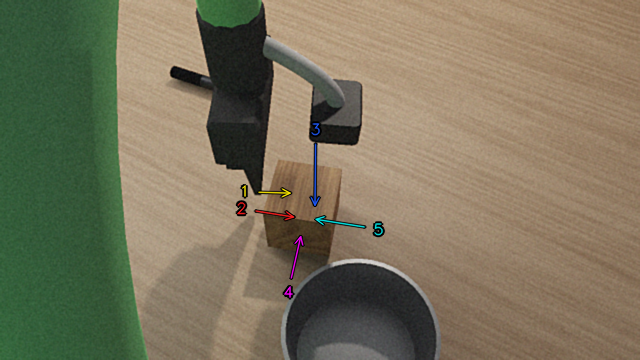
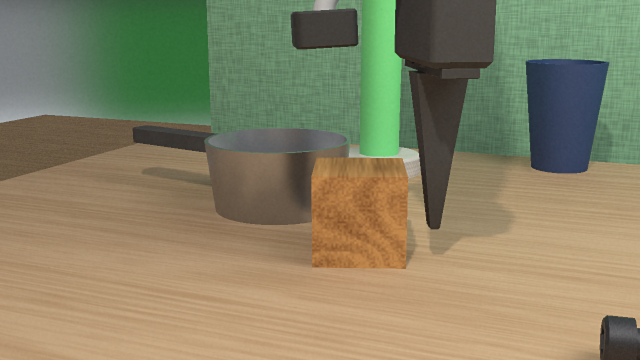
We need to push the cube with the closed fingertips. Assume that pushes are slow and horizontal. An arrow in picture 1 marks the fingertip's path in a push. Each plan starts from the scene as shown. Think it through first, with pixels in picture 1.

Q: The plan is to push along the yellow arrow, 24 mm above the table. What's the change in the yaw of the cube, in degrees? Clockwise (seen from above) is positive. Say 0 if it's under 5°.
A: Center of mass: (304, 208)
Path: (258, 192) to (290, 193)
Looking along the push, its line passes 23 mm left of the center of mass.
Pushing on the left turns it clockwise.
Answer: 16

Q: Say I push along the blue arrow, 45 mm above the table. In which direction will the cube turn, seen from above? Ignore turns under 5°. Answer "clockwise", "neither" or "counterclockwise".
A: Center of mass: (304, 208)
Path: (315, 143) to (315, 205)
Looking along the push, its line passes 11 mm left of the center of mass.
Pushing on the left turns it clockwise.
Answer: clockwise
